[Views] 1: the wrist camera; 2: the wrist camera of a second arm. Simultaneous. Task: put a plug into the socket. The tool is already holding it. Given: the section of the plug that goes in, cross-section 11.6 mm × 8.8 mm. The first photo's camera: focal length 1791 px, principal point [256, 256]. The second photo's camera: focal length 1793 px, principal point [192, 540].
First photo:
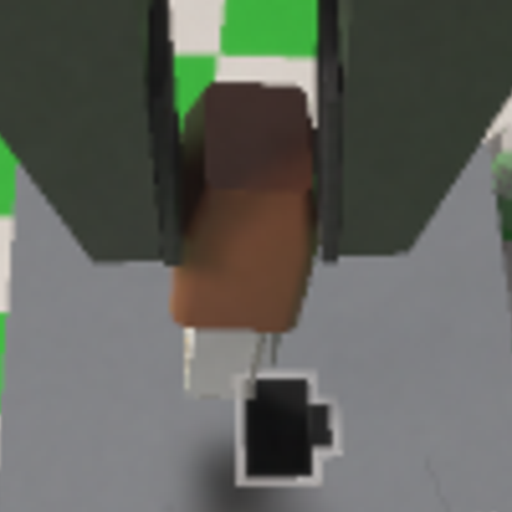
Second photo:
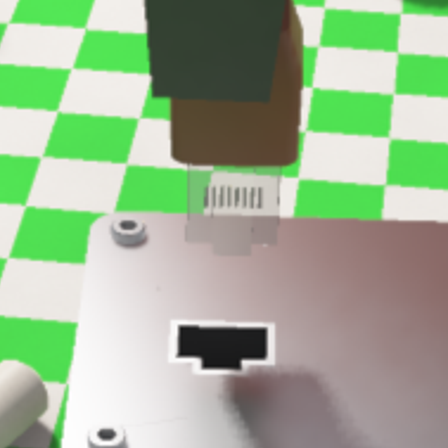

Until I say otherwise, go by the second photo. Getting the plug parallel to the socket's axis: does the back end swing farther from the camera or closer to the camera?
Farther
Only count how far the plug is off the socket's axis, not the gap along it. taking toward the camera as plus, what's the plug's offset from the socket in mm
-5.9 mm
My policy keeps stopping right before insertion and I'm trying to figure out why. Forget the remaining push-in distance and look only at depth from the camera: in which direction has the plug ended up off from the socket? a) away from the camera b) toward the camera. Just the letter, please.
a
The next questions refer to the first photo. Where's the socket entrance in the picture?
[277, 427]
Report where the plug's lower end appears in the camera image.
[216, 350]
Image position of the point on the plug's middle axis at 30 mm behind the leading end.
[252, 164]
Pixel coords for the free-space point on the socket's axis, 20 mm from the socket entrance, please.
[276, 324]
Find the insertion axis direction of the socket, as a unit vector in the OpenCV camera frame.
[0.01, 0.58, 0.81]
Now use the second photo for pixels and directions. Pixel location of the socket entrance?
[222, 342]
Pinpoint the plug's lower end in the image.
[232, 227]
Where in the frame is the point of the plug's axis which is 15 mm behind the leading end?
[234, 136]
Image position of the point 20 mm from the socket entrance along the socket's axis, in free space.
[225, 217]
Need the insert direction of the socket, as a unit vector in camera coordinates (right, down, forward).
[-0.01, 0.71, 0.71]
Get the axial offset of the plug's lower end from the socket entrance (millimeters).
14.3 mm
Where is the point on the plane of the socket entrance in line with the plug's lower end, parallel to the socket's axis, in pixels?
[229, 315]
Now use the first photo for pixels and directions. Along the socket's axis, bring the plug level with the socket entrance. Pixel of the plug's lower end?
[221, 422]
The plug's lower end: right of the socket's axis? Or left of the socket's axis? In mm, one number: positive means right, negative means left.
-5.9
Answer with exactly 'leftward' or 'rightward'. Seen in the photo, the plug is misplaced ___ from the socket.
leftward
